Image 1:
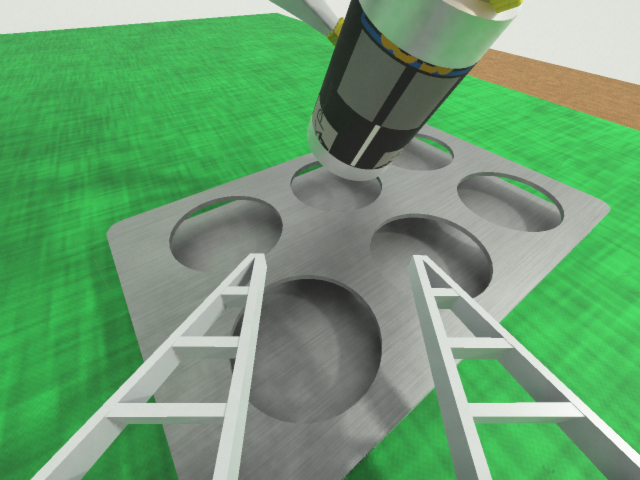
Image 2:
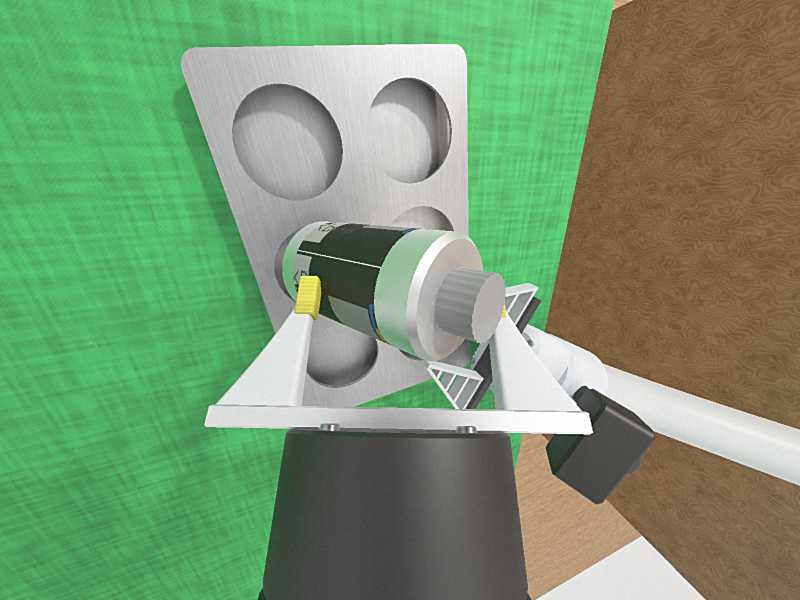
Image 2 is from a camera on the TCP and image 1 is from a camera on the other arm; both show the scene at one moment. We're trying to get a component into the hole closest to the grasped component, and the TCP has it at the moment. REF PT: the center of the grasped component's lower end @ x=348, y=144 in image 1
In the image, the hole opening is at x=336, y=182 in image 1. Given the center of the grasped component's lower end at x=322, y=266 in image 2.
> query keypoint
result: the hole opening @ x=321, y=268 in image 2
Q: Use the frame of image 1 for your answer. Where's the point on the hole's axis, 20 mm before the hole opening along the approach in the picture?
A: x=338, y=146

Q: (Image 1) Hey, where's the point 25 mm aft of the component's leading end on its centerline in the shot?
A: x=372, y=104

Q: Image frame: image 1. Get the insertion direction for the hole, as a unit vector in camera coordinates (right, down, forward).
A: [-0.01, 0.70, 0.71]

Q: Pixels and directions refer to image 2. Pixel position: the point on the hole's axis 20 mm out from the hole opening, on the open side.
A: x=325, y=280

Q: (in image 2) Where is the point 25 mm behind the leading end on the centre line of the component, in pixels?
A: x=356, y=275

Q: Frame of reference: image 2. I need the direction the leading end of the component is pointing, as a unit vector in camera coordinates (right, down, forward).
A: [-0.74, -0.22, 0.64]

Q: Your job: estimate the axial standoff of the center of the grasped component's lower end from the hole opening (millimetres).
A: 18.7 mm

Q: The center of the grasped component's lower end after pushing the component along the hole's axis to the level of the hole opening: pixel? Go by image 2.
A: x=318, y=257

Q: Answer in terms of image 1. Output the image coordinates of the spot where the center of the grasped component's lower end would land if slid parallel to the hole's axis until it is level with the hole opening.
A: x=346, y=178

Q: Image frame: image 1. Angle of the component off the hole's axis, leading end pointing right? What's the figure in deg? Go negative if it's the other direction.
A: -18

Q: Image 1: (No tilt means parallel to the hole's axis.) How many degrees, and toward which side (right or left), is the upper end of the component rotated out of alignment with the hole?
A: 18° to the right

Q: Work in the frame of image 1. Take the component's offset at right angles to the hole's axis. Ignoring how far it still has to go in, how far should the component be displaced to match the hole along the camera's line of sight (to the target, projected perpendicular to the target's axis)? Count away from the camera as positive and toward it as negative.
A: -4.3 mm

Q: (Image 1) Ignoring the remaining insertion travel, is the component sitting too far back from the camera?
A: Yes.

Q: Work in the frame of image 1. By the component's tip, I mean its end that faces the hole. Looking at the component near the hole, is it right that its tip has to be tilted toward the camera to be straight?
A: Yes

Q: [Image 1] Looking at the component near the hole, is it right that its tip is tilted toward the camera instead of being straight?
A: No
